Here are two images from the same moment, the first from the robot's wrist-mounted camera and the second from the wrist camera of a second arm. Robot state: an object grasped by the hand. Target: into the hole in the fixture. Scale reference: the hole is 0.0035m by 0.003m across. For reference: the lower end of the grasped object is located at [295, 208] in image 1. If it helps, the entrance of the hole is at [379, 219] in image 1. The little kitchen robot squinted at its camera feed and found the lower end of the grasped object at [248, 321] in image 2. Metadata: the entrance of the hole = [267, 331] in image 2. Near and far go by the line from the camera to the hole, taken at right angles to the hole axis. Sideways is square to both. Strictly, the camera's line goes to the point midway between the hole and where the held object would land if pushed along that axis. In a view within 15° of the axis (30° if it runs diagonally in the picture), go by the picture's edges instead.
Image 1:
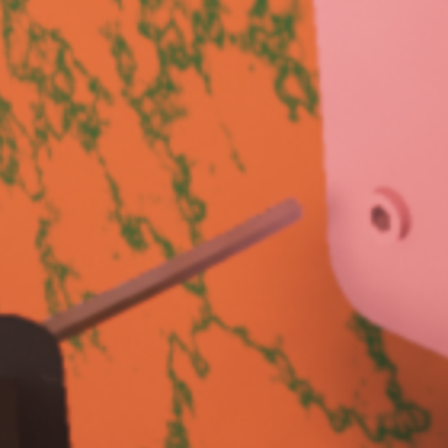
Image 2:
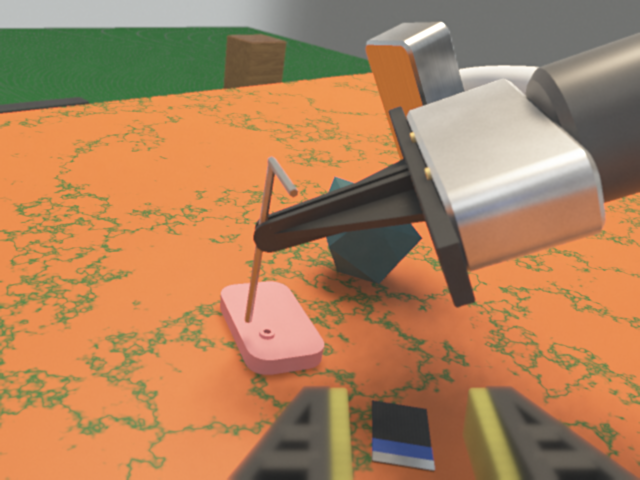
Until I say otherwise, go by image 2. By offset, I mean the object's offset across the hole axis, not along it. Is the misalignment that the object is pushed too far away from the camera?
No
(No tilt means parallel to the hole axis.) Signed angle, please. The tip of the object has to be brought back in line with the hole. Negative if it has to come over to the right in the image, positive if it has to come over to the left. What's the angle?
-2°
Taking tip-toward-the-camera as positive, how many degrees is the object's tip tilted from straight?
-2 degrees
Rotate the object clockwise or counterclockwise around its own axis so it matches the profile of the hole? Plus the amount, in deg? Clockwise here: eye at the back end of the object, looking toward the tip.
Can't tell exactly from this view: somewhere between 10° clockwise and 25° counterclockwise. I'd look again from closer, or from another side.
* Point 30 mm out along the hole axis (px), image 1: [162, 325]
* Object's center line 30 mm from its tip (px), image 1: [75, 320]
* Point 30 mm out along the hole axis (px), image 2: [275, 266]
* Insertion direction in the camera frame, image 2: [-0.14, 0.89, 0.44]
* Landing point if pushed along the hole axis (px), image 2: [246, 332]
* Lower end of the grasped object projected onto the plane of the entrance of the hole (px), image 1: [328, 192]
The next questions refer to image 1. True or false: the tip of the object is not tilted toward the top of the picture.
False
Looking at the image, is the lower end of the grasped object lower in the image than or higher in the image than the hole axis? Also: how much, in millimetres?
Higher, 5.5 mm
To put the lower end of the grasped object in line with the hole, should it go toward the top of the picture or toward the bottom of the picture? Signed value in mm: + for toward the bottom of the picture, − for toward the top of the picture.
5.5
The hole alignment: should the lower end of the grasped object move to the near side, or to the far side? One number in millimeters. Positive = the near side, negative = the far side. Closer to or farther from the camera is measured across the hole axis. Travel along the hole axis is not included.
6.3
